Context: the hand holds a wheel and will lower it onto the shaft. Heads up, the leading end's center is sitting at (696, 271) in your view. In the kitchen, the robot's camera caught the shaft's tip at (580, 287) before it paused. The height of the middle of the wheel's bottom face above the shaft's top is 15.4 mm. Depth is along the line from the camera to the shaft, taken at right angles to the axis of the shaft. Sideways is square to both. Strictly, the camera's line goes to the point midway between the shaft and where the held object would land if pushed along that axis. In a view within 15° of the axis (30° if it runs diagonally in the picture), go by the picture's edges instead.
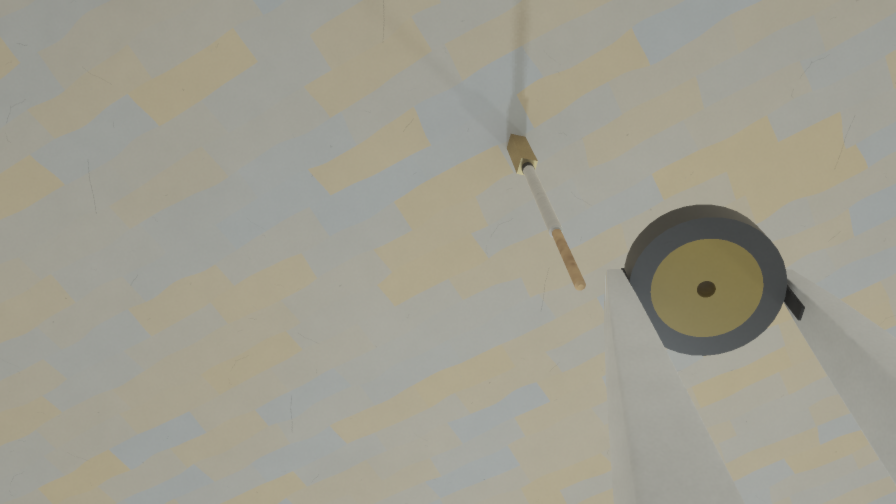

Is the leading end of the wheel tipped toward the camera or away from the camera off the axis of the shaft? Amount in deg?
away, 11°

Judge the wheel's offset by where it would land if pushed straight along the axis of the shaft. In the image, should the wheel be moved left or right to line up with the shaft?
Left

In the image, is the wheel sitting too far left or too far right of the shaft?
Right

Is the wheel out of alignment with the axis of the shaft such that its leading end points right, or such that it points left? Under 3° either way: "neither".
right

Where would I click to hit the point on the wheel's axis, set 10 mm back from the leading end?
(704, 286)

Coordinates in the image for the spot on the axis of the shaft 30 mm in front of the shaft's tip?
(606, 344)

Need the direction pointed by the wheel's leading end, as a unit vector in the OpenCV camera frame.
[0.13, -0.36, 0.93]

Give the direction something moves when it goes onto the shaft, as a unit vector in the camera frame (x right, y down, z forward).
[-0.05, -0.46, 0.89]

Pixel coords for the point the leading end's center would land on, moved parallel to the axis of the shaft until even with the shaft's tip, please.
(676, 246)
